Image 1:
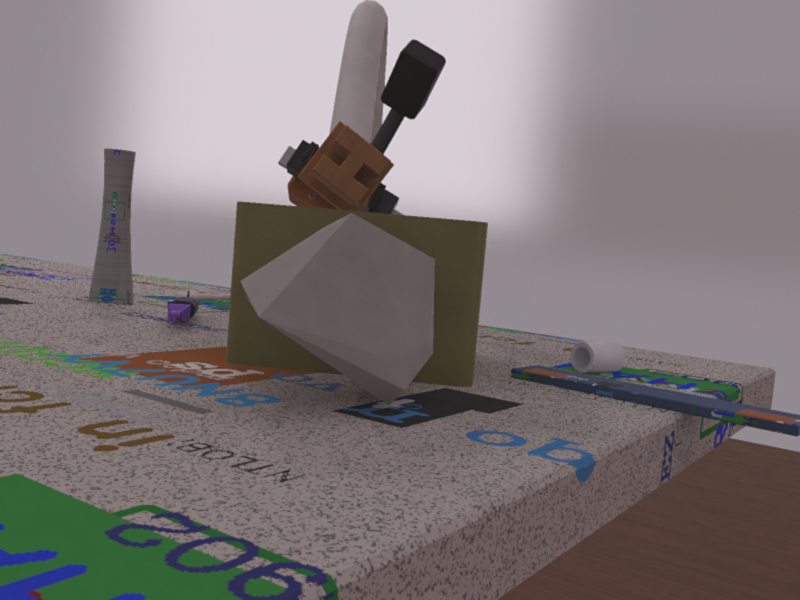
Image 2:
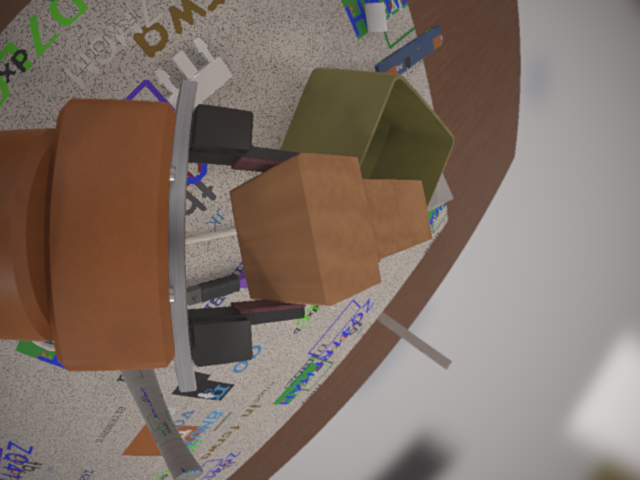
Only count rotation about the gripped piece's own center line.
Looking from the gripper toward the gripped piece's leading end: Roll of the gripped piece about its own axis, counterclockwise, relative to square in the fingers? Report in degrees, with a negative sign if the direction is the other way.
7
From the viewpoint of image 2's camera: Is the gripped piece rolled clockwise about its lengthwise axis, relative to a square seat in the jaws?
no
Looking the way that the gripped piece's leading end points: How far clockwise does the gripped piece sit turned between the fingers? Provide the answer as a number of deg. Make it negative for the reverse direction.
-7
